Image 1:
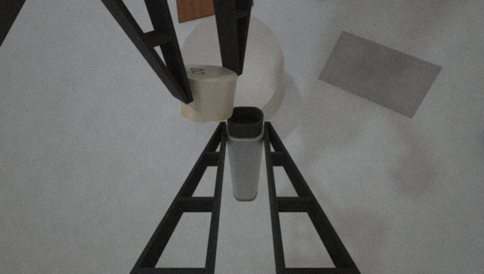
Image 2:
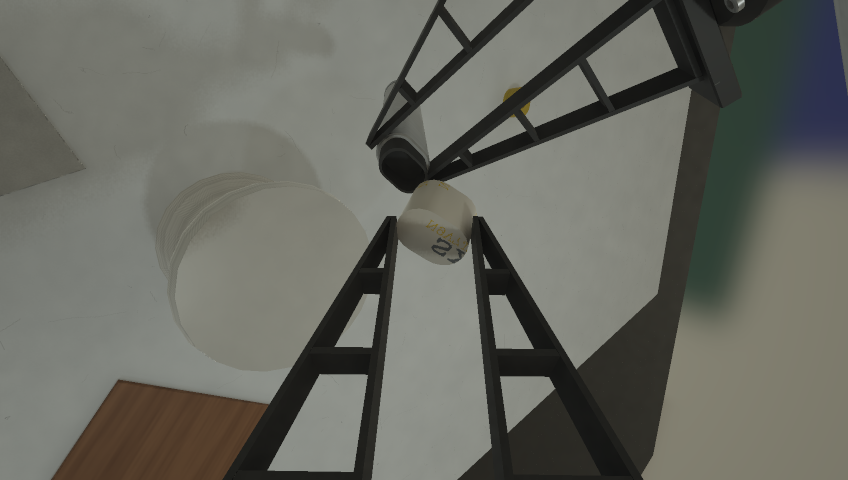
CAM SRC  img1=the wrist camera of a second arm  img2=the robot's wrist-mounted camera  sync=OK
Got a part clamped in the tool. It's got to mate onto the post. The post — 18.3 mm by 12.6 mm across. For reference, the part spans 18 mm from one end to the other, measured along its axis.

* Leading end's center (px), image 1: (206, 111)
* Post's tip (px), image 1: (245, 115)
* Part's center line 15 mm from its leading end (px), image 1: (208, 80)
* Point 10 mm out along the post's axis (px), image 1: (245, 100)
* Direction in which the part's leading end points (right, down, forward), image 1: [-0.17, 0.79, 0.59]
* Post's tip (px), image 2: (403, 171)
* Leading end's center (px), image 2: (443, 207)
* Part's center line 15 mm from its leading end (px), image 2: (433, 232)
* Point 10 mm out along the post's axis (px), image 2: (403, 184)
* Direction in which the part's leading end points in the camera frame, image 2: [0.25, -0.61, 0.75]
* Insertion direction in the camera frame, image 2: [-0.07, -0.58, 0.81]
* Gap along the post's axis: 5.4 mm
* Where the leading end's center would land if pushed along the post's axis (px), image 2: (442, 199)
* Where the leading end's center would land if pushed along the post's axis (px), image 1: (208, 118)
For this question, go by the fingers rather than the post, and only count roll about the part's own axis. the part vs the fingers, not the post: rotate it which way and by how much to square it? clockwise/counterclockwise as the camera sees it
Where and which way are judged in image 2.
counterclockwise, 30°
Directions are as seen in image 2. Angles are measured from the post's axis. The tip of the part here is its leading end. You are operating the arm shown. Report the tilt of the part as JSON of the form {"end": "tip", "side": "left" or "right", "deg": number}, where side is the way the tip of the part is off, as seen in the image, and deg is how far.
{"end": "tip", "side": "right", "deg": 19}
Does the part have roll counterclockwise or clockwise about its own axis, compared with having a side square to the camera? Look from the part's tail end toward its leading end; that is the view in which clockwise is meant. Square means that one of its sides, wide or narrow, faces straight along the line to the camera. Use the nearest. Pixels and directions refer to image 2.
Clockwise
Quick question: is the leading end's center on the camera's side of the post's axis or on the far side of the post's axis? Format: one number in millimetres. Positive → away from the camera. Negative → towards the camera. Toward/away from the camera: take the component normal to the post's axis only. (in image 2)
13.0
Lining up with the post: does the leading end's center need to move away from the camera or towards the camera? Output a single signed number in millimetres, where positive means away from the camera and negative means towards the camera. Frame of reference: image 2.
-13.0
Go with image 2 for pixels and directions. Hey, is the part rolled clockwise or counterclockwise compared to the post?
Counterclockwise
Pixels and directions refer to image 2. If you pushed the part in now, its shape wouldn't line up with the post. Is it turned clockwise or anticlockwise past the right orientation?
It's turned anticlockwise past it.
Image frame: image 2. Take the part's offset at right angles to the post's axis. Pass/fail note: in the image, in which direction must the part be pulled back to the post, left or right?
Left
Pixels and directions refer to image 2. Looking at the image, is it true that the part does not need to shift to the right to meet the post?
Yes
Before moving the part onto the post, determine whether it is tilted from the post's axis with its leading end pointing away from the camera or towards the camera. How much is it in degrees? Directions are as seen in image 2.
Towards, 2°
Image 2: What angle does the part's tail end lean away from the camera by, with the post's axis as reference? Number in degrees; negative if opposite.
2
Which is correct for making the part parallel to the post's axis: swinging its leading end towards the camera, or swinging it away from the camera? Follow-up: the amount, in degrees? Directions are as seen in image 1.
Away, 15°
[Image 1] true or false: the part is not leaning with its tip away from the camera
true
